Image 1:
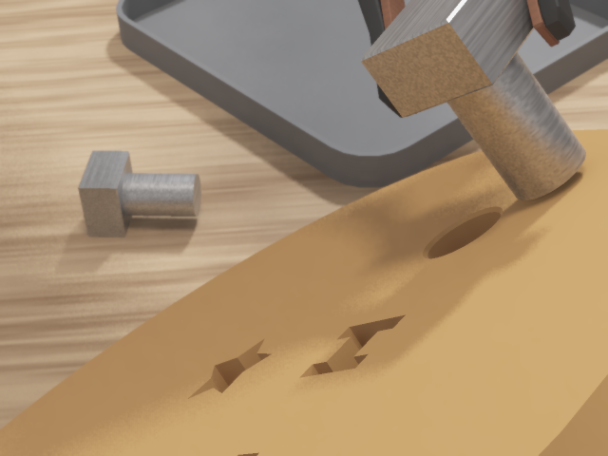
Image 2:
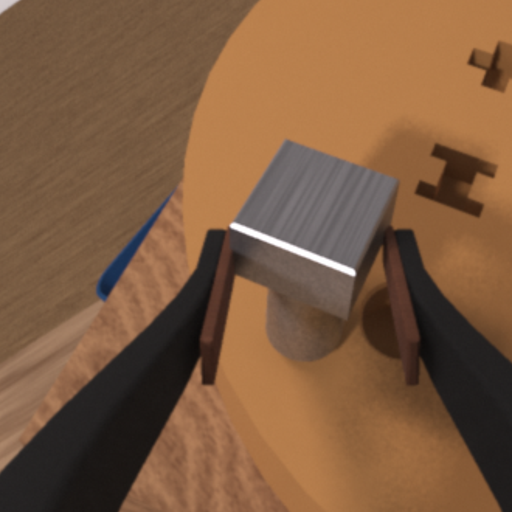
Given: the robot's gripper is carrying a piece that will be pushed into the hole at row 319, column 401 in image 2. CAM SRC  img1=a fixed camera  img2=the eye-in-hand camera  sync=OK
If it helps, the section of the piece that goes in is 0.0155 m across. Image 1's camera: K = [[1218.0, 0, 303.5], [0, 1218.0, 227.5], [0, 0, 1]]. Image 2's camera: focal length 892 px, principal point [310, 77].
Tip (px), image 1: [549, 173]
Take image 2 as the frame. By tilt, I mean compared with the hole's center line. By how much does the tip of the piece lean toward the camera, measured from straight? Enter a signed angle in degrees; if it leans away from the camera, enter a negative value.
8°
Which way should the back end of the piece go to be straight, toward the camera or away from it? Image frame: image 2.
Toward the camera, by 8°.
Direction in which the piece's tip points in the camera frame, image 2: [-0.07, 0.73, 0.68]
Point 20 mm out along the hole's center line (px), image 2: [412, 274]
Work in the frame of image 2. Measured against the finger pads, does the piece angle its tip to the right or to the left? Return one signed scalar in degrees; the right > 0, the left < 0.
-4
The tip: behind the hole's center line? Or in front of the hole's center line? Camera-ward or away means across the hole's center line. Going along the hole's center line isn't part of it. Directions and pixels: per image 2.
In front
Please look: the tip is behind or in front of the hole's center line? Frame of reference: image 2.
In front
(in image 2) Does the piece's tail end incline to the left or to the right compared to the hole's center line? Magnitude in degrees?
1° right
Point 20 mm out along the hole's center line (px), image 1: [409, 146]
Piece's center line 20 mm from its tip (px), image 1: [491, 90]
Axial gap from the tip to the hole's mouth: 2.5 mm
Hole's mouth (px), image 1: [462, 232]
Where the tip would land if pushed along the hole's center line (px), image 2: [303, 331]
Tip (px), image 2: [304, 326]
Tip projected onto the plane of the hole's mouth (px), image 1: [556, 184]
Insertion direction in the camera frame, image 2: [-0.02, 0.63, 0.77]
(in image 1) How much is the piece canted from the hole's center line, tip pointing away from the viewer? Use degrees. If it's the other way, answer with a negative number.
7
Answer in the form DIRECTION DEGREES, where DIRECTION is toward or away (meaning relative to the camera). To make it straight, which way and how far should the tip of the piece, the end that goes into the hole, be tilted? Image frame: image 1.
toward 7
